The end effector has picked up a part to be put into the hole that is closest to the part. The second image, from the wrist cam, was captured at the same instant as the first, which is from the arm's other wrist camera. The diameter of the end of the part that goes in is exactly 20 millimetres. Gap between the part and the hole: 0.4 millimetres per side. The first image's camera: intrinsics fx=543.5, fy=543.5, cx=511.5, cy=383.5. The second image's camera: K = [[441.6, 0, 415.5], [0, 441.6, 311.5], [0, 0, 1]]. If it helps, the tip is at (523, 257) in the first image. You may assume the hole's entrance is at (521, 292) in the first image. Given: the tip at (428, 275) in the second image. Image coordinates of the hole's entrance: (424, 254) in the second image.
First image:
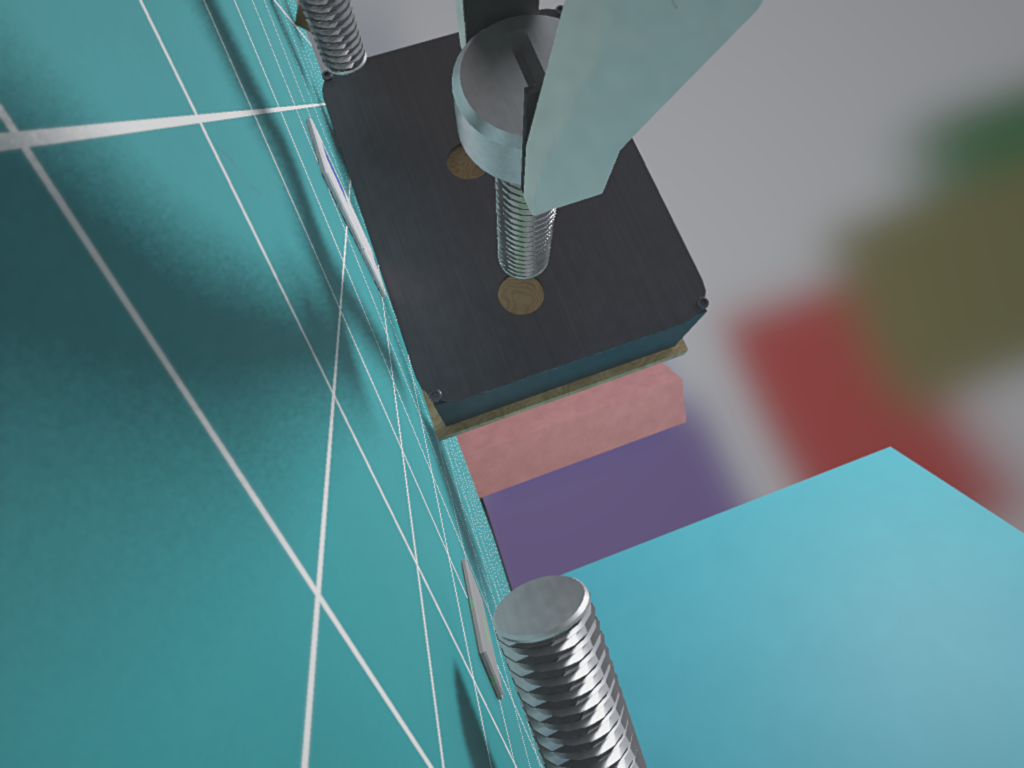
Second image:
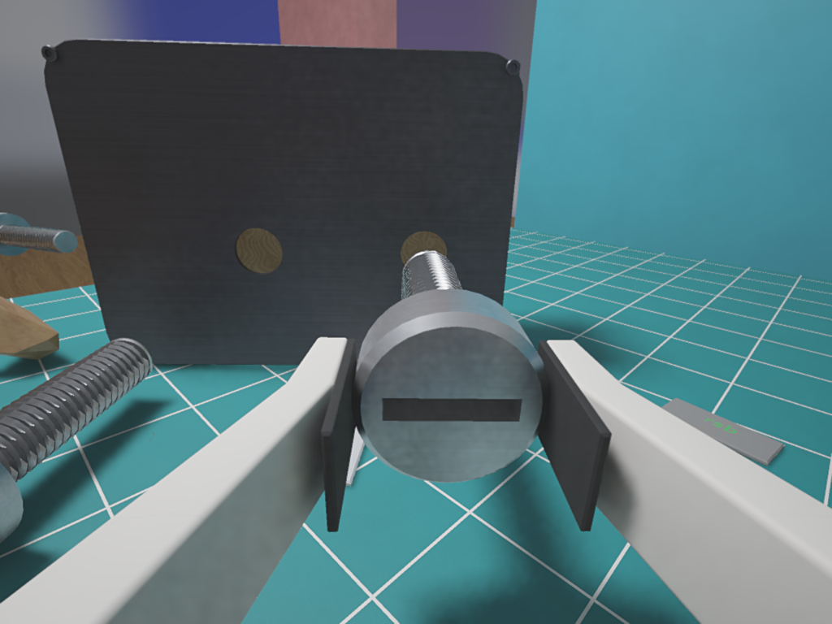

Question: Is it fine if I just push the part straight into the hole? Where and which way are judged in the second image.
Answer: Yes. It's lined up and straight, so slide it straight in.
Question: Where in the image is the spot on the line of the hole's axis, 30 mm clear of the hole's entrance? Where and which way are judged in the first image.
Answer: (523, 261)
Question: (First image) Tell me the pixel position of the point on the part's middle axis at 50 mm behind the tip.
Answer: (528, 176)
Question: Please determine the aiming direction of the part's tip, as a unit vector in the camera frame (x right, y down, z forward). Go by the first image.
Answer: [-0.01, 0.25, 0.97]
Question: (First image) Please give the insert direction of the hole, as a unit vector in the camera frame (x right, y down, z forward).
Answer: [-0.01, 0.25, 0.97]
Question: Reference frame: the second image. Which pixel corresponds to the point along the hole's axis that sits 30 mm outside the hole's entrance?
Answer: (427, 273)
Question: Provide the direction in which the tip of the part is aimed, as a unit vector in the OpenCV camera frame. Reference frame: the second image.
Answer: [-0.02, -0.36, 0.93]
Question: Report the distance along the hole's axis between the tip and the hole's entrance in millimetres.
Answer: 33.5 mm
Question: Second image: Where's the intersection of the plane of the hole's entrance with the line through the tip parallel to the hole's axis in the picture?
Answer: (424, 254)
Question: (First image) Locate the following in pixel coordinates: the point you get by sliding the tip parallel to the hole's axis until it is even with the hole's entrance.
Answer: (521, 293)
